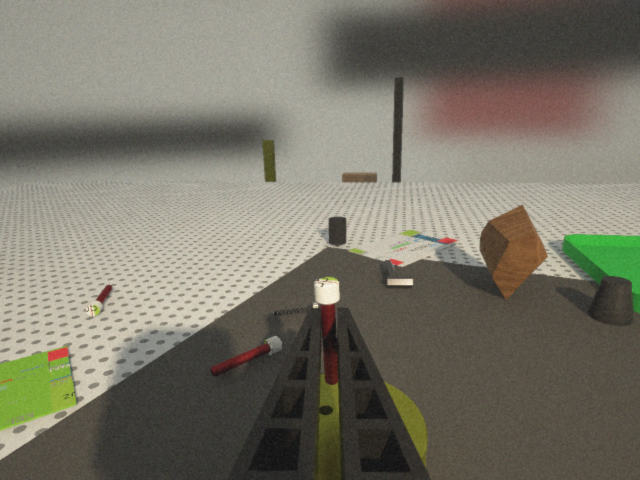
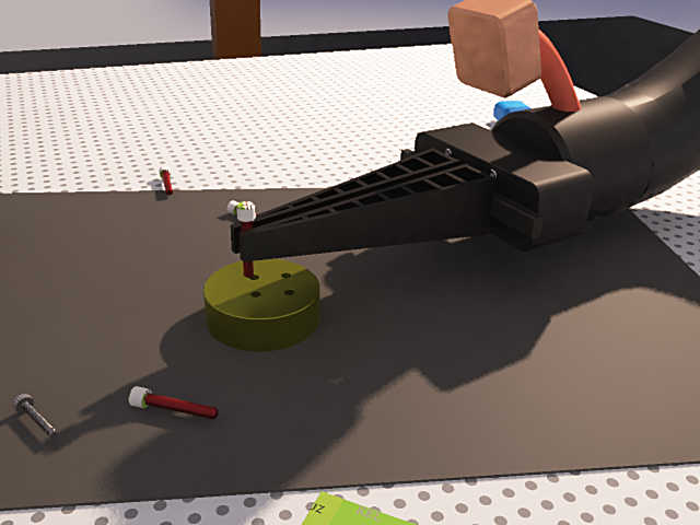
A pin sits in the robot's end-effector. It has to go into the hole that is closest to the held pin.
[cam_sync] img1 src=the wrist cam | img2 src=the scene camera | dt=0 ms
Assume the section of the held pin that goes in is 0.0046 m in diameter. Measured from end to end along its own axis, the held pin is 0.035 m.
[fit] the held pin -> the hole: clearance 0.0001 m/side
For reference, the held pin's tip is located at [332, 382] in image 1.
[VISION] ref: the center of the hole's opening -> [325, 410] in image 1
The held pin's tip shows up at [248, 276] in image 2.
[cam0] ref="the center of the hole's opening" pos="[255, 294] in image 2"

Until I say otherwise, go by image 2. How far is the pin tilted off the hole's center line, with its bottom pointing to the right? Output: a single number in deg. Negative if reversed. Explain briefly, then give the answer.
Bottom at [248, 276]
30 mm back along its center line: [246, 216]
If it were straight, that would be at [246, 215]
The difference has a component of 0.1 px to the left
At about 2.38 px/mm, that's 0.1 / 2.38 = 0.0 mm
Its upper end leans asin(0.0 / 30) = 0° that way
Answer: 0

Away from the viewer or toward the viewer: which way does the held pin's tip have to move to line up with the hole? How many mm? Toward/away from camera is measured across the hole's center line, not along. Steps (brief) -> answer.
Image 2: bottom at [248, 276], hole at [255, 294]
Image 1: bottom at [332, 382], hole at [325, 410]
Let g be the gap along the axis, d the offset away from image 2's camera, and s the offset to the right in image 2
s ≈ -2.9 mm
In image 2 it looks 8.3 mm out along the axis: 0.85 g + 0.53 d = 8.3
In image 1 it looks 2.3 mm across the axis (right is positive): 0.9 d - 0.45 s = 2.3
Solving: g = 9.1 mm, d = 1.1 mm
Answer: Toward, 1.1 mm

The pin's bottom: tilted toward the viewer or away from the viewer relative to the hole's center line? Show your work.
Bottom at [248, 276]
30 mm back along its center line: [246, 216]
If it were straight, that would be at [246, 215]
The difference has a component of 1.1 px toward the viewer
At about 1.04 px/mm, that's 1.1 / 1.04 = 1.1 mm
Its upper end leans asin(1.1 / 30) = 2° that way, so its bottom points away from the viewer
Answer: Away

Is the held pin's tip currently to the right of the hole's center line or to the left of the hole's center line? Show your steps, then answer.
Bottom at [248, 276], hole at [255, 294]
Gap along the axis ≈ 9.1 mm
Pushed straight in, it lands at [249, 293]
Its miss has a component of 6.4 px to the left
Scale that way ≈ 2.24 px/mm
Offset = 6.4 / 2.24 = 2.9 mm
Answer: Left
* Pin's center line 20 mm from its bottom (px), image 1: [328, 326]
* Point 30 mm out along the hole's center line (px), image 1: [323, 328]
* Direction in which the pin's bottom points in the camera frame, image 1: [0.06, 0.96, 0.27]
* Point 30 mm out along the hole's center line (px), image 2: [253, 235]
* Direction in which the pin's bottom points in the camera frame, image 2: [-0.04, 0.85, 0.52]
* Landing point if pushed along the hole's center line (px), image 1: [332, 405]
